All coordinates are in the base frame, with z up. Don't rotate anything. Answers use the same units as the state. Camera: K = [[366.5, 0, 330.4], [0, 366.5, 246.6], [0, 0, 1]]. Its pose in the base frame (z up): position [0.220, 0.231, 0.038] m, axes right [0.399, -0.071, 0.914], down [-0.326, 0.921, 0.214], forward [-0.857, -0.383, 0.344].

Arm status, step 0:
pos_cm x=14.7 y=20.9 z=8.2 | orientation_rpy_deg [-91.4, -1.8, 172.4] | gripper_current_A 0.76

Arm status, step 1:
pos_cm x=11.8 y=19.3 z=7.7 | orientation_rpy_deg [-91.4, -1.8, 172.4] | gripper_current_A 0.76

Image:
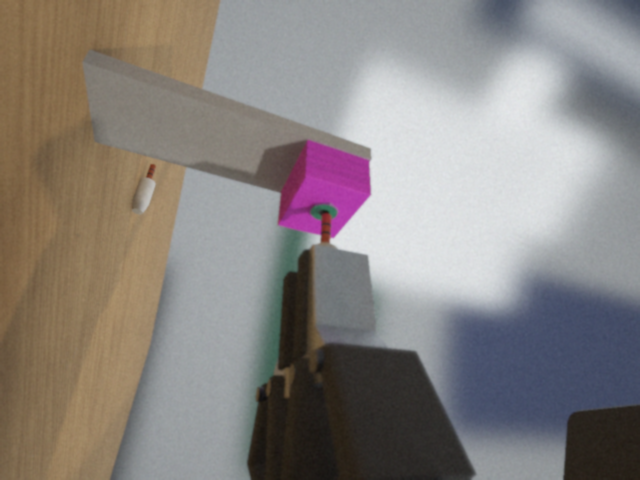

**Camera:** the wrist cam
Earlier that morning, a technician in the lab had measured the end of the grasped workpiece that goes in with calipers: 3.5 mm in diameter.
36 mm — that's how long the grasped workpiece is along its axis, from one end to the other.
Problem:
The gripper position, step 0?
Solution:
x=14.7 y=20.9 z=8.2
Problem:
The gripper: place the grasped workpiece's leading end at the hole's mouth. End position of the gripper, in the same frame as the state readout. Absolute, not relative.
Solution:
x=11.5 y=19.1 z=7.7
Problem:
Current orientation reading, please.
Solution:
[-91.4, -1.8, 172.4]
